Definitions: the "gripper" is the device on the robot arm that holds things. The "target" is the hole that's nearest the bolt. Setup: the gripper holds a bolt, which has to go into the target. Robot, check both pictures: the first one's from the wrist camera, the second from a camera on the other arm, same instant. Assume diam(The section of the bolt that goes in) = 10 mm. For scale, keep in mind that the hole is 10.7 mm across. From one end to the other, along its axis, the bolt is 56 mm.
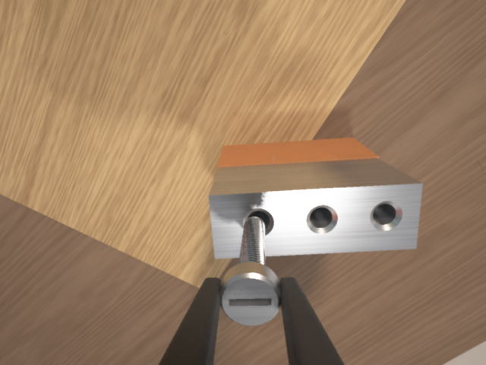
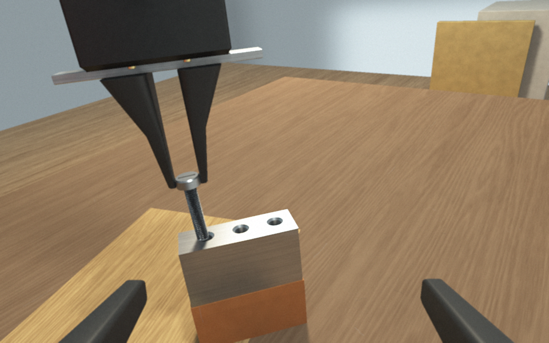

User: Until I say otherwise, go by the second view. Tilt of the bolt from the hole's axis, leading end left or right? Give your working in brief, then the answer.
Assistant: Leading end at (203, 237)
50 mm back along its center line: (188, 183)
If it were straight, that would be at (191, 182)
The difference has a component of 2.7 px left
At about 1.35 px/mm, that's 2.7 / 1.35 = 2.0 mm
Its back end leans asin(2.0 / 50) = 2° that way, so its leading end points right
Answer: Right

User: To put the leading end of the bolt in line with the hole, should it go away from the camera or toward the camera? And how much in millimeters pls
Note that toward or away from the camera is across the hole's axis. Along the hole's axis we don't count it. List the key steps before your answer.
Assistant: The second view: leading end at (203, 237), hole at (205, 236)
The first view: leading end at (254, 225), hole at (258, 222)
Let g be the gap along the axis, d the offset away from the second view's camera, and s the offset to the right in the second view
s ≈ -2.2 mm
In the second view it looks -0.3 mm out along the axis: 0.85 g + 0.53 d = -0.3
In the first view it looks 1.3 mm out along the axis: 0.4 g - 0.91 d - 0.02 s = 1.3
Solving: g = 0.4 mm, d = -1.2 mm
Answer: Away, 1.2 mm
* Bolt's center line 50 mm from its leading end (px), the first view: (250, 290)
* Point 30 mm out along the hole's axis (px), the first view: (261, 255)
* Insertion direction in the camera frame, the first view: [0.02, -0.29, 0.96]
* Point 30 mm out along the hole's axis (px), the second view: (198, 204)
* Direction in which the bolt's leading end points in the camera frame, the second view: [0.14, 0.90, 0.40]
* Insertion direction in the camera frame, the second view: [0.10, 0.91, 0.40]
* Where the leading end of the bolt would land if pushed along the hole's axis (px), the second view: (203, 237)
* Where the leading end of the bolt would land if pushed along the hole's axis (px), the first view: (254, 225)
